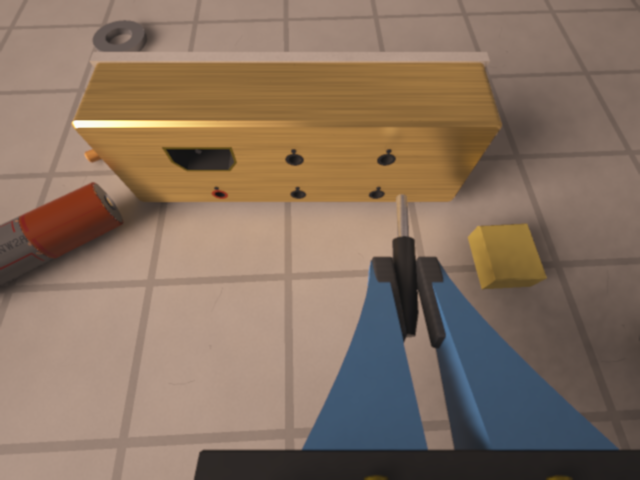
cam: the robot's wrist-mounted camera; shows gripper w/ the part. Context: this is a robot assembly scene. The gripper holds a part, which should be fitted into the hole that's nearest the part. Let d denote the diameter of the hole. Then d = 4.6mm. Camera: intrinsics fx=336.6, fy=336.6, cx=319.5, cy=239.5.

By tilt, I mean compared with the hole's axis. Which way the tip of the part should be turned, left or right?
It should be turned to the left.
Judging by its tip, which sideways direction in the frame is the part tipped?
Right
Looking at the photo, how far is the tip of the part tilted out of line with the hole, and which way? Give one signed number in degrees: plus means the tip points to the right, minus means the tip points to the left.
4°
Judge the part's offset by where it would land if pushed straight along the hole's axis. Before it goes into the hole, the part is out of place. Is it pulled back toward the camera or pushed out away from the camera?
Pushed out
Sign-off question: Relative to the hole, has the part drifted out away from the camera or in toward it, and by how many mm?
Out away from the camera, 4.6 mm
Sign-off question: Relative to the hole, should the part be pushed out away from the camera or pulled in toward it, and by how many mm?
In toward the camera, 4.6 mm
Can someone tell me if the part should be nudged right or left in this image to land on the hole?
It should be nudged left.
